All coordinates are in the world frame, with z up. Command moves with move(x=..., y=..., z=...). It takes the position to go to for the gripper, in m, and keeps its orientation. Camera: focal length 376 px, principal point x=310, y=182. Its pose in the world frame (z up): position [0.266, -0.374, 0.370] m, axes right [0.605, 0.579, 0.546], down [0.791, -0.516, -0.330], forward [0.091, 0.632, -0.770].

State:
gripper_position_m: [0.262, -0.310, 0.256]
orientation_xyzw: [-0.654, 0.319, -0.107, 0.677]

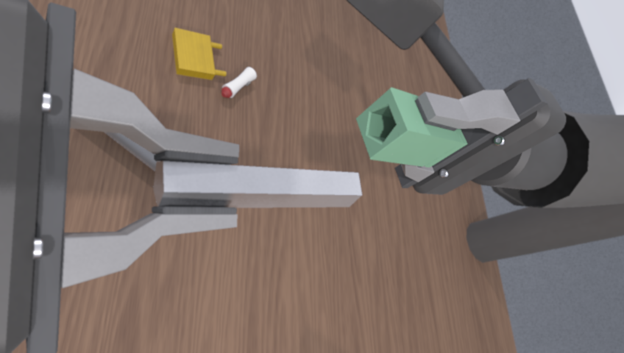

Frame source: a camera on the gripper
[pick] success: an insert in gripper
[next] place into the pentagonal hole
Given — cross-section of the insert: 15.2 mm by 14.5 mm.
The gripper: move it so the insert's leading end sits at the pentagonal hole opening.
move(x=0.248, y=-0.286, z=0.270)
